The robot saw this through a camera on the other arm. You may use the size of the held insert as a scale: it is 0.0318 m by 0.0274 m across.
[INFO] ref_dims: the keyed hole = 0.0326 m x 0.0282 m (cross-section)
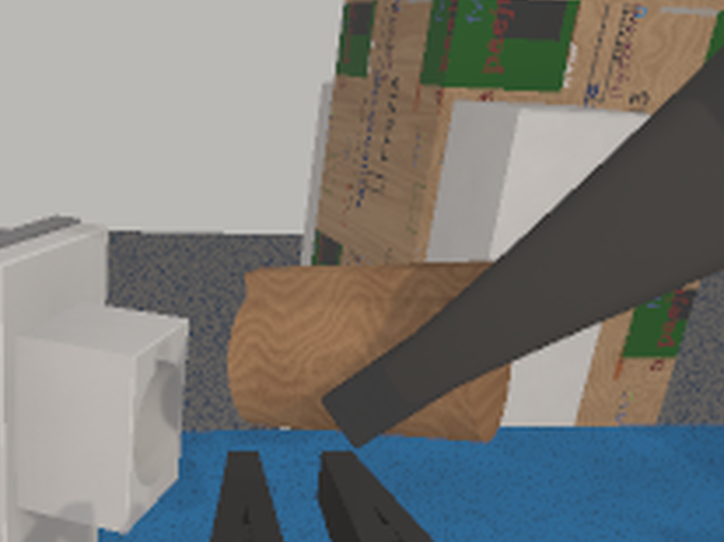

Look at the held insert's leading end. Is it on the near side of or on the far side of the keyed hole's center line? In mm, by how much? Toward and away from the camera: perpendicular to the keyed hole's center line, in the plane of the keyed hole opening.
Unclear from this view: somewhere between 7 mm to the near side and 3 mm to the far side. A closer look or another angle would help.
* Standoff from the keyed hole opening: 21 mm
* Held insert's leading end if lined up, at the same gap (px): (248, 442)
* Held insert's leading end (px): (260, 358)
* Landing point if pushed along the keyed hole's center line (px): (166, 342)
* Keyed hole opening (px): (158, 424)
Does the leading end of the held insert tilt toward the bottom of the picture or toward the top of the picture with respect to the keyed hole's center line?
Down
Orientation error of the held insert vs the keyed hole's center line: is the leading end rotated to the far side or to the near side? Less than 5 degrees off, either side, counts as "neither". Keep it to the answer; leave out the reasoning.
Far side
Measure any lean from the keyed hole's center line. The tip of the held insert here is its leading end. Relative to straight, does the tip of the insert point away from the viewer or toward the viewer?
away
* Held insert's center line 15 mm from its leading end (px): (327, 360)
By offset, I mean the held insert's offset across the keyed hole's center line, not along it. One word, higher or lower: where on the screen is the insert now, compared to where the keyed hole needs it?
higher
